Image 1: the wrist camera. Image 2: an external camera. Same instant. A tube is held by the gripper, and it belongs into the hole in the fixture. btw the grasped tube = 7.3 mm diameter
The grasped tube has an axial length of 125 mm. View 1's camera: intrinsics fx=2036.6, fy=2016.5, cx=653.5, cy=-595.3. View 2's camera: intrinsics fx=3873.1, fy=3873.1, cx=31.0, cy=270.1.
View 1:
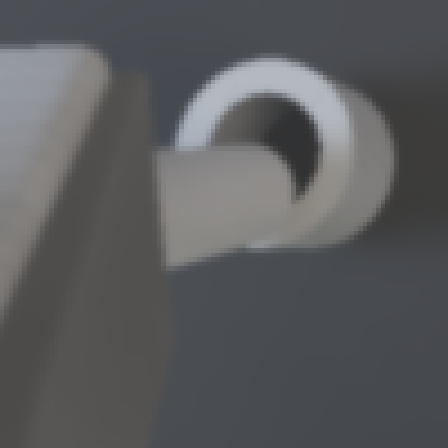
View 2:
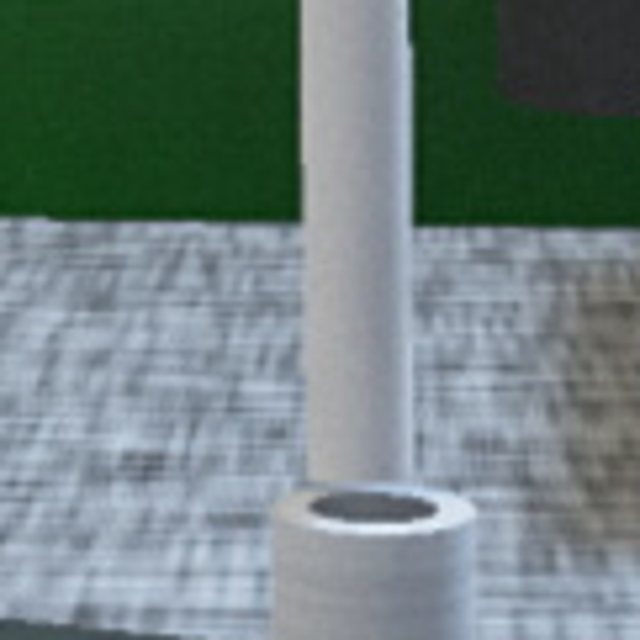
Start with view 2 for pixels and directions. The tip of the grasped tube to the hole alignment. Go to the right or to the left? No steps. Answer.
right
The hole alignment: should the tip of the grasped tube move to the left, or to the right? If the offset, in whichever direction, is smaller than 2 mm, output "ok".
ok
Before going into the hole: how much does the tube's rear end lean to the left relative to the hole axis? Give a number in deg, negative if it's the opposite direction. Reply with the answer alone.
2
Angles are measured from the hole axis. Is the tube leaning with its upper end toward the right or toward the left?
Its upper end is leaning toward the left.
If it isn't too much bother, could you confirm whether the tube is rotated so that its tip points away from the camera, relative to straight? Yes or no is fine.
No
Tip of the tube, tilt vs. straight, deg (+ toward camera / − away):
3°
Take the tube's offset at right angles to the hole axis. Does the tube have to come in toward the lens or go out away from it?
in
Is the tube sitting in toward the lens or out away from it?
out
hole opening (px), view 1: [263, 152]
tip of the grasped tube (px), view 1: [245, 194]
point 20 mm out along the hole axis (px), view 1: [207, 140]
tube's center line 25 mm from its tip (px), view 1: [165, 208]
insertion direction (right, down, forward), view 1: [0.02, 0.39, 0.92]
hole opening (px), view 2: [373, 508]
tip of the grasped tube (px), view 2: [359, 474]
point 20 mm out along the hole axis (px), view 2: [378, 221]
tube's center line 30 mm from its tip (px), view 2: [354, 42]
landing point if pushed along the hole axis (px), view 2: [359, 497]
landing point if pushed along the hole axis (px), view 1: [249, 194]
